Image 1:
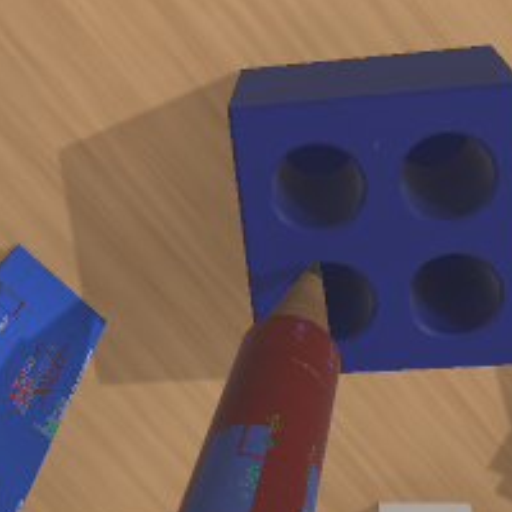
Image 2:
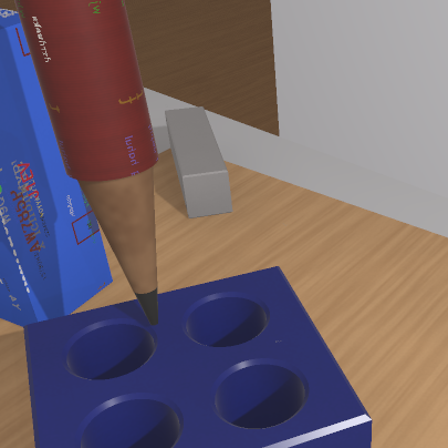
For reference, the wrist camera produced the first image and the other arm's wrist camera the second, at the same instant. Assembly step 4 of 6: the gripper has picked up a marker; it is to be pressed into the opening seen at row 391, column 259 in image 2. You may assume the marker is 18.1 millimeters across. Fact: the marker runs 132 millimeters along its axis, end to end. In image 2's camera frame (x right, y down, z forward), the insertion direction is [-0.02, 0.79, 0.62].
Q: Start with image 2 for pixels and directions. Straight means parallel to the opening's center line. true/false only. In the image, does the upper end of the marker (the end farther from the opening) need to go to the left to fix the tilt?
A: false
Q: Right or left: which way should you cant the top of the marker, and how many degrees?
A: Right, 2 degrees
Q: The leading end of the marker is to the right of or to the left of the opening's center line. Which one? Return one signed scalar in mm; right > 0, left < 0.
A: -20
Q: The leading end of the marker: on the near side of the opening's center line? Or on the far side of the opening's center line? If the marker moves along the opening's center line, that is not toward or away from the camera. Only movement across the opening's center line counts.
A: Far side
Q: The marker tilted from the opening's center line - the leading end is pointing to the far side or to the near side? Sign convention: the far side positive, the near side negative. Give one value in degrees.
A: -6
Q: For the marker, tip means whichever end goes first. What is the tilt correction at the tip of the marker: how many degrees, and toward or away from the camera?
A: 6° away from the camera
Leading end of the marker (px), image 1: (315, 264)
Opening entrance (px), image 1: (447, 178)
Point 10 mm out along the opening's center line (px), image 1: (453, 194)
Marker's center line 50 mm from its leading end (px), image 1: (279, 394)
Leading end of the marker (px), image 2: (154, 323)
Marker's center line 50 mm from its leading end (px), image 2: (99, 109)
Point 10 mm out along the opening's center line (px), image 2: (255, 356)
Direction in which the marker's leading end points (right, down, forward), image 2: [0.04, 0.84, 0.54]
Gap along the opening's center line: 2 mm
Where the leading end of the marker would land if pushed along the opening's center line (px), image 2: (156, 330)
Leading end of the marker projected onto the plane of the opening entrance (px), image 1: (315, 260)
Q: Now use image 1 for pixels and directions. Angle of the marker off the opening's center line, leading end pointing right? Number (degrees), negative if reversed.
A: 7
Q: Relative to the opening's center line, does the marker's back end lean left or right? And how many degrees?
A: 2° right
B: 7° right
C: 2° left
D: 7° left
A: D
